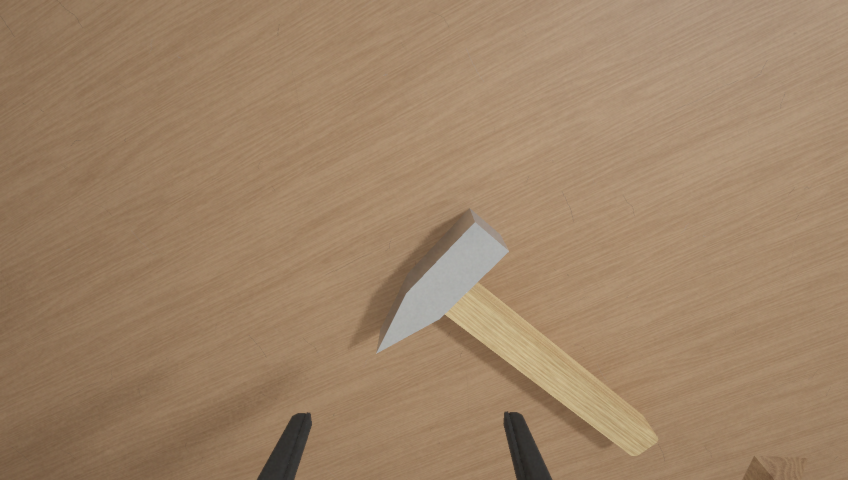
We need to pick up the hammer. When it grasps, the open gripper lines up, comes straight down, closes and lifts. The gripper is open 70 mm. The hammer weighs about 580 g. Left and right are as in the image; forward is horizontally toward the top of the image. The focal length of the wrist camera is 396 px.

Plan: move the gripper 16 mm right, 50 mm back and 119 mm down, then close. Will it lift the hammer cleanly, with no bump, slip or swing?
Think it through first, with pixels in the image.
Open fingertips: (387, 338) and (488, 337)
Their height above the table: 14 mm
Way in: a finger hits the hammer at (384, 348).
Answer: No.

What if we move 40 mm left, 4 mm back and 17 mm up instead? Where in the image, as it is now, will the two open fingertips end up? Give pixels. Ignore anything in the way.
(178, 469) and (391, 468)

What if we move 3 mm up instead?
(310, 424) and (505, 423)

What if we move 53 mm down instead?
(339, 333) and (482, 332)

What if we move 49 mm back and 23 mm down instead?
(335, 460) and (486, 459)

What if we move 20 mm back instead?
(316, 457) and (499, 456)

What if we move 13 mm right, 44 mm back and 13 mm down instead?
(359, 472) and (520, 471)

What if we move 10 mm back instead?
(314, 438) and (501, 437)

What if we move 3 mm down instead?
(313, 411) and (501, 410)
